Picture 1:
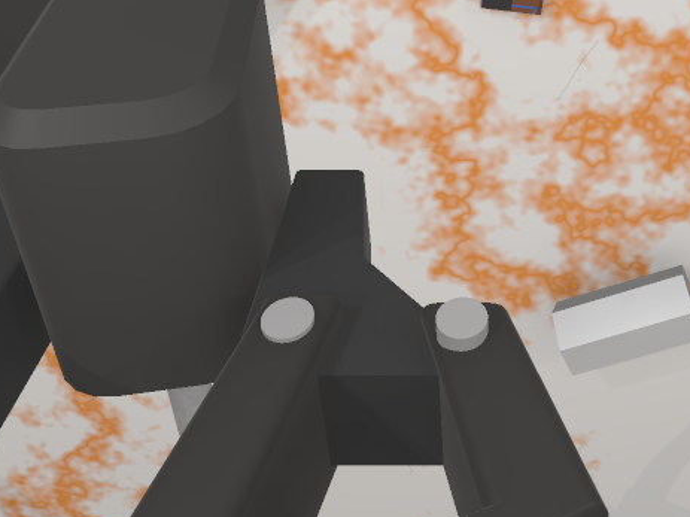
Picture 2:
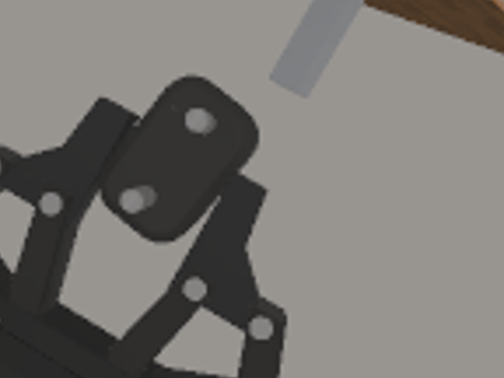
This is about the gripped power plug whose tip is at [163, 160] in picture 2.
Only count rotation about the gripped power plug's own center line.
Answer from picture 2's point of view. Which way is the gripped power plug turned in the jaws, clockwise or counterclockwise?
clockwise
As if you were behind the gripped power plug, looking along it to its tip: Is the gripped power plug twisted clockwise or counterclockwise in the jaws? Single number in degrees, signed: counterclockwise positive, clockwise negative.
+9
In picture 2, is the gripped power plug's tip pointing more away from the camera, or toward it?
toward
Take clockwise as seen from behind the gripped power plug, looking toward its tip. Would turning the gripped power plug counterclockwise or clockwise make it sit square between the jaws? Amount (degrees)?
clockwise, 9°
